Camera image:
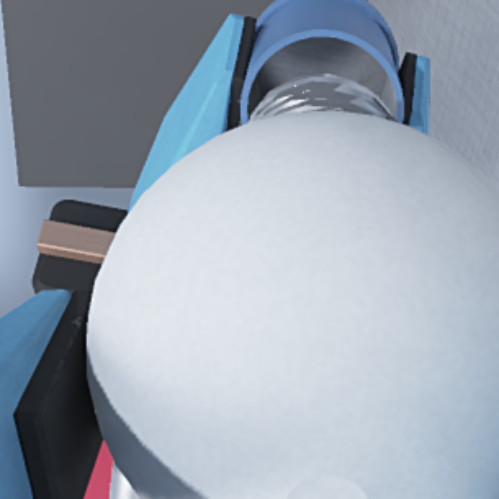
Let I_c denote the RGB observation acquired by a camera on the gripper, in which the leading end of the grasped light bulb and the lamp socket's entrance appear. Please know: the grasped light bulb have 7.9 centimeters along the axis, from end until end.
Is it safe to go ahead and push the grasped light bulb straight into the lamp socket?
Yes. It's lined up and straight, so slide it straight in.
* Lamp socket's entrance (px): (322, 112)
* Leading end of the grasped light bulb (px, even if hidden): (322, 151)
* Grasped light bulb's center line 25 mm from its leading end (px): (323, 219)
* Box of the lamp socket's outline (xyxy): [247, 36, 396, 182]
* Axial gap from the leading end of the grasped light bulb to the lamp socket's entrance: 19.5 mm
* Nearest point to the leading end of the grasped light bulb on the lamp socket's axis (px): (322, 151)
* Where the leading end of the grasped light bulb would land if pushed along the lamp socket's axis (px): (322, 112)
